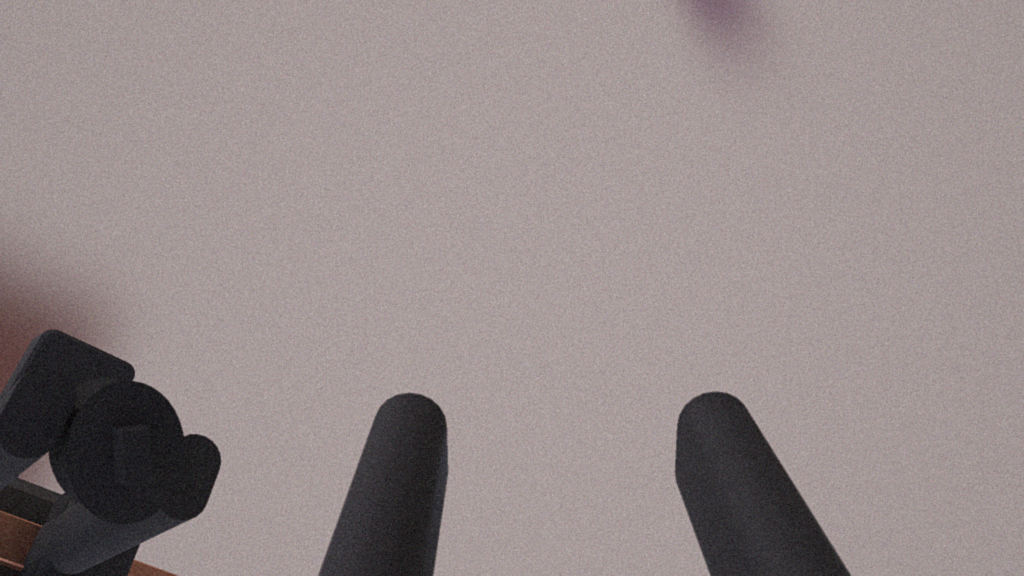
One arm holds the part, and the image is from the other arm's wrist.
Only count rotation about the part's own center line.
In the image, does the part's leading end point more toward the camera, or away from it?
toward
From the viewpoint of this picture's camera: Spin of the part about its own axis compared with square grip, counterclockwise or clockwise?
counterclockwise
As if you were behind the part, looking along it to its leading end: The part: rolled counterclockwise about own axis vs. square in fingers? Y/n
no
